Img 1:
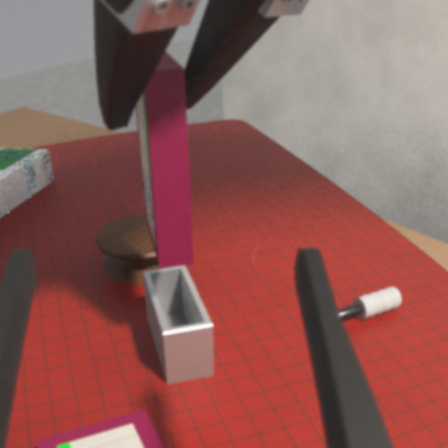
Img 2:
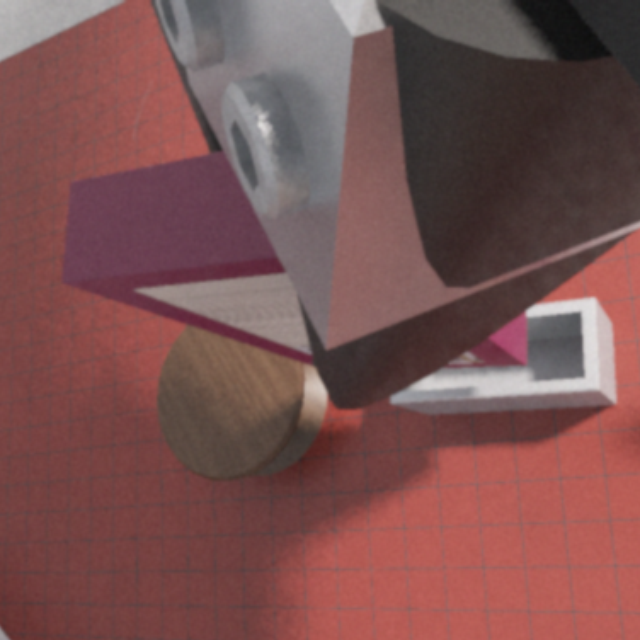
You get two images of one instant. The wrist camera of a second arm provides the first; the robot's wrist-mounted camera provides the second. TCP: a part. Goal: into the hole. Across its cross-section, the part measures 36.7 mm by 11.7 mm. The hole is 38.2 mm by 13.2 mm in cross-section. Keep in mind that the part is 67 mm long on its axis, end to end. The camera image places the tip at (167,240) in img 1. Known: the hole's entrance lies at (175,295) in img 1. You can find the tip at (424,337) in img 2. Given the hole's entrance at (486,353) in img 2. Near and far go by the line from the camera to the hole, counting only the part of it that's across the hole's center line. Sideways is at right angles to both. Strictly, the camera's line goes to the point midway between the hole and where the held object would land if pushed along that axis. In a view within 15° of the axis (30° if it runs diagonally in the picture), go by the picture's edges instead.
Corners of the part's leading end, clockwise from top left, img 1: (145,220), (174,216), (193,264), (159,268)
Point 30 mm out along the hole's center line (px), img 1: (170,225)
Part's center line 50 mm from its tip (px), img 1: (158,108)
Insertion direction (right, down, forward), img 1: [0.06, 0.83, 0.56]
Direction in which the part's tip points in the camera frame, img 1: [0.06, 0.81, 0.58]
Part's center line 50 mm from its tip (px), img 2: (283,257)
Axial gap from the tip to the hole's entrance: 21 mm
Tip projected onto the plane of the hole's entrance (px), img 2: (461,357)
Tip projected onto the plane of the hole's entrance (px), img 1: (171,288)

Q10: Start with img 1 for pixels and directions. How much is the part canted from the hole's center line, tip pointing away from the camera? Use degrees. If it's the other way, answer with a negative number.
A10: +2

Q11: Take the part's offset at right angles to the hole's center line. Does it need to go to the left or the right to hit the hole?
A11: right

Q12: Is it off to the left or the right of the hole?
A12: left

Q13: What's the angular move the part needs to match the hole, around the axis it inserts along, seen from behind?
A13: 2 degrees counterclockwise

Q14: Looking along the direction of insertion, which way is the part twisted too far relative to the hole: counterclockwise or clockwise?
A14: clockwise

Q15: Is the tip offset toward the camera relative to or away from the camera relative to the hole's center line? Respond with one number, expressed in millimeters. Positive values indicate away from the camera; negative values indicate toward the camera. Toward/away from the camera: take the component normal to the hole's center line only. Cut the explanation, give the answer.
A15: +5

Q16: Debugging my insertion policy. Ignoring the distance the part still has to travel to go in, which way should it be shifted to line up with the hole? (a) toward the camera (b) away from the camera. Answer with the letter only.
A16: a

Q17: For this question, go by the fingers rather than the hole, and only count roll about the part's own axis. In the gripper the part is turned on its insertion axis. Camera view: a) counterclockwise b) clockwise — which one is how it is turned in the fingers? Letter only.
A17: b

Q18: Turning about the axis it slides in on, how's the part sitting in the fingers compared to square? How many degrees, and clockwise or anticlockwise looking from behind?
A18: 31 degrees clockwise
